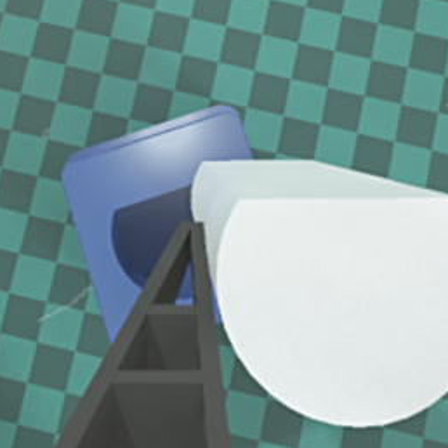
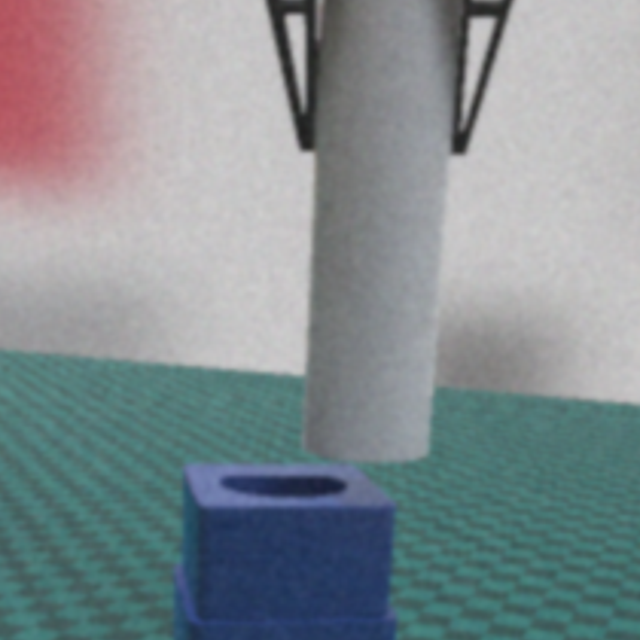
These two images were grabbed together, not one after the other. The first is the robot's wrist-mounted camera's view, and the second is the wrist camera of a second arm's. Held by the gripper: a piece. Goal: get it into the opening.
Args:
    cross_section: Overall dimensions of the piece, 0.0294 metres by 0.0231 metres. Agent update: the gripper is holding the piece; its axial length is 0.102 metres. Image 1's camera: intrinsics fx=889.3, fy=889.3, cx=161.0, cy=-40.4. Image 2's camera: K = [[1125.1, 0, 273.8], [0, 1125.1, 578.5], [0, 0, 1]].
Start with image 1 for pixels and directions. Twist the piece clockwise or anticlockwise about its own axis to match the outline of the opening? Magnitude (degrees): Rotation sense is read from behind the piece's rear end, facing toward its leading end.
anticlockwise, 18°
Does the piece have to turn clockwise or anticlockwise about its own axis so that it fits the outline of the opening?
anticlockwise
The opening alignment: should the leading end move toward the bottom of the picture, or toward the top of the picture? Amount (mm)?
down, 7 mm
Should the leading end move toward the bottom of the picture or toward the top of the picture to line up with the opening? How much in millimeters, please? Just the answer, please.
down, 7 mm
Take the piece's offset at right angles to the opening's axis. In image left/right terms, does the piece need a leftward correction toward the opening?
Yes
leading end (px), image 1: (258, 199)
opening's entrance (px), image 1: (177, 230)
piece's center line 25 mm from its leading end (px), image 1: (271, 210)
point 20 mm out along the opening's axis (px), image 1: (178, 242)
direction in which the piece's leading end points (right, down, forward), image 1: [0.01, 0.18, 0.98]
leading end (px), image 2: (364, 449)
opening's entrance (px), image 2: (283, 483)
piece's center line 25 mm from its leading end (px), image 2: (370, 340)
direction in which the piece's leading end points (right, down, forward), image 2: [-0.03, 0.95, 0.30]
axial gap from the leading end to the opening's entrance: 8 mm
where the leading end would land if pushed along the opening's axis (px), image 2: (362, 481)
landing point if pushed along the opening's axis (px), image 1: (254, 197)
